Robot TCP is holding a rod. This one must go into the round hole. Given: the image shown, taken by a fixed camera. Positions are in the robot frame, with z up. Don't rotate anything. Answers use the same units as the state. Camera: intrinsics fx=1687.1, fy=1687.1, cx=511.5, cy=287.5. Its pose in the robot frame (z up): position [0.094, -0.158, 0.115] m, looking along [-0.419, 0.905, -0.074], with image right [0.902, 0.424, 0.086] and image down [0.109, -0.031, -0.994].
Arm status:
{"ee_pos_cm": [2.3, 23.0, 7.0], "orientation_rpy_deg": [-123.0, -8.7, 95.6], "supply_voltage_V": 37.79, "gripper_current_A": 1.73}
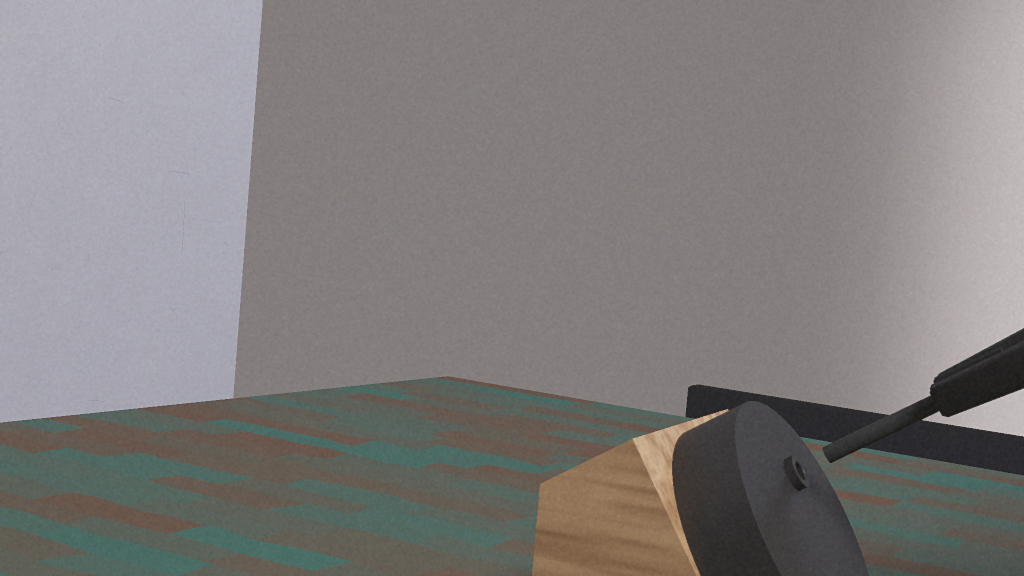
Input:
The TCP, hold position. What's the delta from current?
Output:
[0.0, 0.0, 0.0]
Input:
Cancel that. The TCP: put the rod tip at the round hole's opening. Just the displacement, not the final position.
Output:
[-0.6, -0.1, -0.4]
